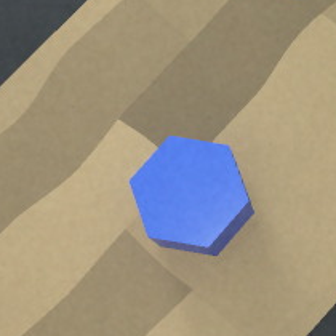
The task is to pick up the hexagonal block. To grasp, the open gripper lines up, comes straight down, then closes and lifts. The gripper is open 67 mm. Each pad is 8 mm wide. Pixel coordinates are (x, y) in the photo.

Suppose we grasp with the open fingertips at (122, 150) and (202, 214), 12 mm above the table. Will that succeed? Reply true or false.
false
